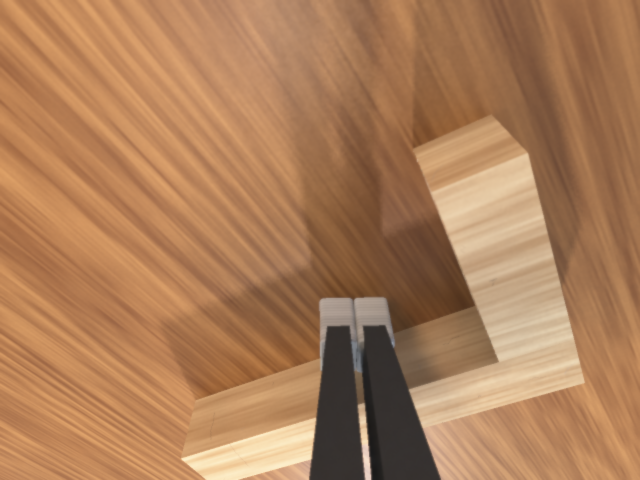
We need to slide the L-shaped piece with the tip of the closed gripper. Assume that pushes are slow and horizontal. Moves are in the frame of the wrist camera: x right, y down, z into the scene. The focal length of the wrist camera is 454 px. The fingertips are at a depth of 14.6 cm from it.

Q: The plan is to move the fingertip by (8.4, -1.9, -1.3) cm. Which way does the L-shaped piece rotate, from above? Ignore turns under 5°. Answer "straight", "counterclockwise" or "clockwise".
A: clockwise
